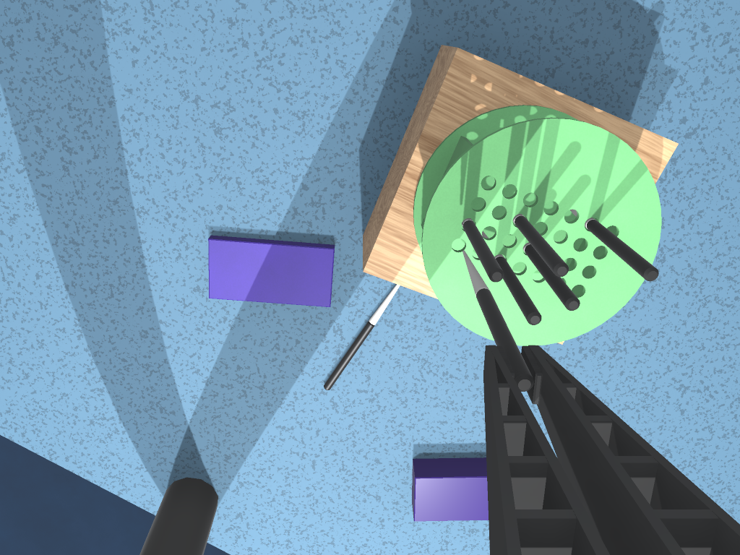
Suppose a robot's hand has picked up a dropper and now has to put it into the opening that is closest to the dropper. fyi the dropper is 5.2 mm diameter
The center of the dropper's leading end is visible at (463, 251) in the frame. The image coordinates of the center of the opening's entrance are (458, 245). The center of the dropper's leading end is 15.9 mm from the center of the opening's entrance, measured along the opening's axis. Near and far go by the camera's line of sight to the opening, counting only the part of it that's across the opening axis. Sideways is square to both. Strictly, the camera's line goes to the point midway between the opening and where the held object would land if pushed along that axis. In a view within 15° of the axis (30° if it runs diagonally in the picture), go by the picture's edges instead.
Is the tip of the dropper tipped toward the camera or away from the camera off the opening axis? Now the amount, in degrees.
1.3° away

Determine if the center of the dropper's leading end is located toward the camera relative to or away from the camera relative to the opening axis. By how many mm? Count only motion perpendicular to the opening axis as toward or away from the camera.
2.7 mm toward

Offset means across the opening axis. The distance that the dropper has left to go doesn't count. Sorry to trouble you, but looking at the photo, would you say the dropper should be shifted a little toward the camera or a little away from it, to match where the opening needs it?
away

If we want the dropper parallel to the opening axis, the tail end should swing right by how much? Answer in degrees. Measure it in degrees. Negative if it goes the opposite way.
0.2

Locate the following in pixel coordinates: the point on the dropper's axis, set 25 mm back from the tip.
(473, 272)

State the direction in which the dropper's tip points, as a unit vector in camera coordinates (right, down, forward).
[0.00, -0.35, 0.93]

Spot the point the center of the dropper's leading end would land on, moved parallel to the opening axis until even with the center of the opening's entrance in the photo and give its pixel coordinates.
(458, 239)
